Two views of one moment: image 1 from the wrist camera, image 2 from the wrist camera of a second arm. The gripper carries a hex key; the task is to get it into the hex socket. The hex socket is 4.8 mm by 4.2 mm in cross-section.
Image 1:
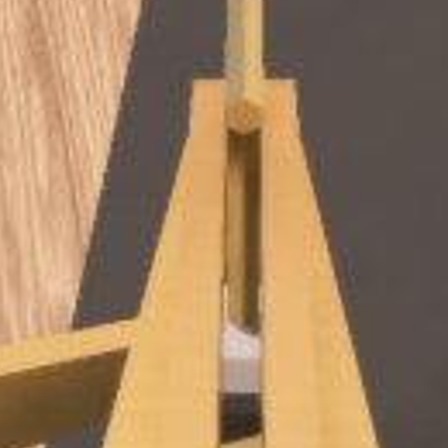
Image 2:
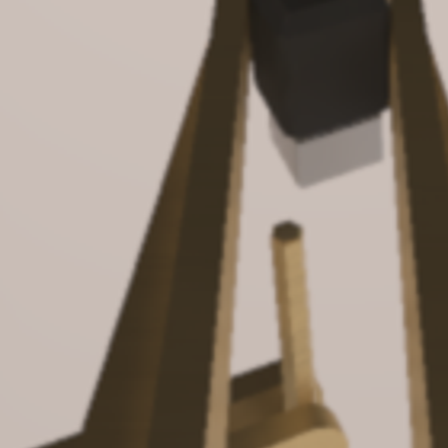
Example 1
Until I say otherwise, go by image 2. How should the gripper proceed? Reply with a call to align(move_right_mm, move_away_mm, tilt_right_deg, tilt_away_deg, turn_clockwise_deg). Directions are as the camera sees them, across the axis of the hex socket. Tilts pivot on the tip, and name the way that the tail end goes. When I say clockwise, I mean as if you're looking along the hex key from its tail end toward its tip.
align(5.7, 3.9, 0, 1, -2)
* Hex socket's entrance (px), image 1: (253, 321)
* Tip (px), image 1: (242, 316)
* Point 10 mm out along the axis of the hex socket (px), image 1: (255, 265)
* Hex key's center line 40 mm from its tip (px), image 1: (244, 60)
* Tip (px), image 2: (286, 231)
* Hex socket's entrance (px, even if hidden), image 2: (326, 146)
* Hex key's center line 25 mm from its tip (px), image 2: (299, 389)
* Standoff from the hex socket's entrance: 8.7 mm
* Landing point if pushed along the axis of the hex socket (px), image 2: (281, 173)
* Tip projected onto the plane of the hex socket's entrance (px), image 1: (240, 364)
